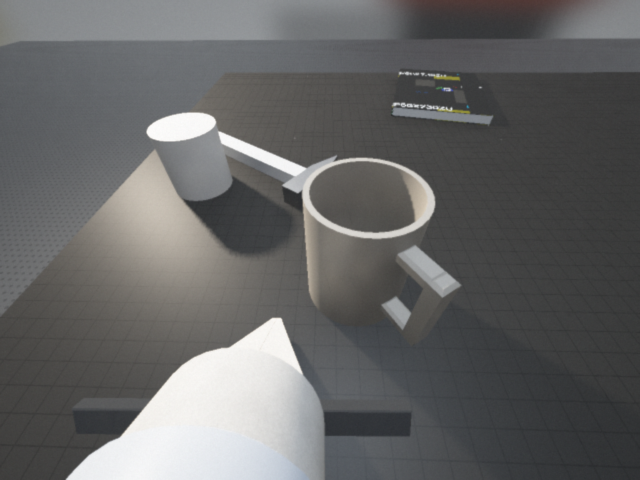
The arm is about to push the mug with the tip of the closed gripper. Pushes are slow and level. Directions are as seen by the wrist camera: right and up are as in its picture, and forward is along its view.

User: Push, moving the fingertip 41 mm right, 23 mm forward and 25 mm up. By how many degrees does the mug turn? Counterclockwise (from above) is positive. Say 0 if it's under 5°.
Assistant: -15

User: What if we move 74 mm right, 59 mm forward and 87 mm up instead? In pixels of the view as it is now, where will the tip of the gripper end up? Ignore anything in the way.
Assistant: [371, 203]
